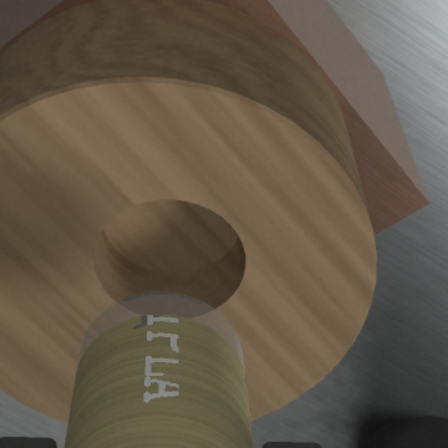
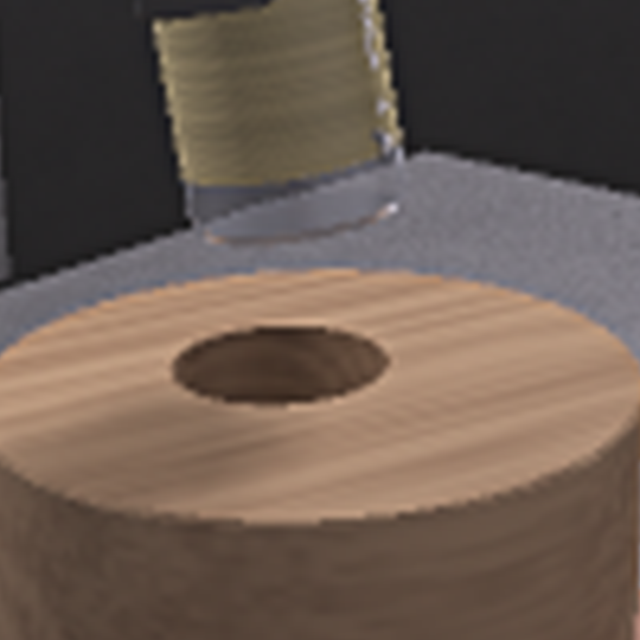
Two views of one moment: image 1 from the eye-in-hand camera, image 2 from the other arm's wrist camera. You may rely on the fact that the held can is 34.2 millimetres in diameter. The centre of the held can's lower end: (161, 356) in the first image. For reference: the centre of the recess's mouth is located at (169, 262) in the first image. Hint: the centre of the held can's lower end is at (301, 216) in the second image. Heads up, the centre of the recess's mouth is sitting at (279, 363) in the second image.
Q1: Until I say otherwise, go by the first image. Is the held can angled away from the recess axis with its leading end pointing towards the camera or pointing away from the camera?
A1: Away

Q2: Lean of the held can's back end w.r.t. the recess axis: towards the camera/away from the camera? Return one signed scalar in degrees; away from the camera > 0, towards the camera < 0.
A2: -8

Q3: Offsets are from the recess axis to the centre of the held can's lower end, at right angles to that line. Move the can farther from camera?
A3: No

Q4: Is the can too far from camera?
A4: Yes

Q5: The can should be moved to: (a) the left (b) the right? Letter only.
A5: b

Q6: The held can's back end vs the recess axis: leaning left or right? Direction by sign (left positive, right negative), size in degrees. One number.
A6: -1
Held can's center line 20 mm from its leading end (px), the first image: (159, 422)
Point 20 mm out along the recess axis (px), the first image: (166, 322)
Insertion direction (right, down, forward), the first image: [0.03, -0.47, 0.88]
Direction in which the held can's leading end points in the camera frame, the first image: [0.00, -0.34, 0.94]
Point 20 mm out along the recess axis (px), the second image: (275, 245)
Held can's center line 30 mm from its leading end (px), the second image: (268, 29)
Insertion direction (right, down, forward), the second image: [0.05, 0.95, 0.31]
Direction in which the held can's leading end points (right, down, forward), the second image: [0.18, 0.95, 0.25]
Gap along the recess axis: 25.1 mm
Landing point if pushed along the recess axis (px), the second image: (306, 366)
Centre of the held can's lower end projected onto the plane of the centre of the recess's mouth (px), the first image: (165, 277)
